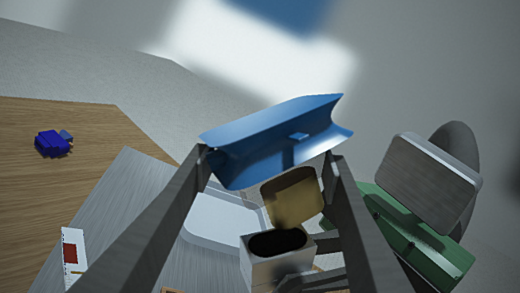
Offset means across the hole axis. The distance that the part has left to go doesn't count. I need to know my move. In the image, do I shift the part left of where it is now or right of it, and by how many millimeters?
Left of it, 6.7 mm
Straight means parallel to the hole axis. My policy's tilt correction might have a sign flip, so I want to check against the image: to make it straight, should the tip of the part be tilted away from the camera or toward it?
The tip should be tilted away from the camera.
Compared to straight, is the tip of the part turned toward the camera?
Yes
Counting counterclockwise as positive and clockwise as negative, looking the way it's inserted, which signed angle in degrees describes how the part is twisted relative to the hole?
4°
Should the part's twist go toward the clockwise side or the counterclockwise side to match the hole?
clockwise
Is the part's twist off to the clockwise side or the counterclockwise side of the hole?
counterclockwise
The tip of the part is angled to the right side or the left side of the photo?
It is angled to the right side.
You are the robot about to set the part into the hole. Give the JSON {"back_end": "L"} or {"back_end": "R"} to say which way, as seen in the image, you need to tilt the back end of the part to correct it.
{"back_end": "R"}
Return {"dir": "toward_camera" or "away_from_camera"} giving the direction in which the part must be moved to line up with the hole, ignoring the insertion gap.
{"dir": "toward_camera"}
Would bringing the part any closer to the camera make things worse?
No
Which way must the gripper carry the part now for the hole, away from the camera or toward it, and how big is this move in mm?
Toward the camera, 11.9 mm.
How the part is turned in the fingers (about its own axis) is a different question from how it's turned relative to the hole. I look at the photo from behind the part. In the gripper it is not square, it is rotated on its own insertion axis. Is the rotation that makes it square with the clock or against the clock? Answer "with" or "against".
with
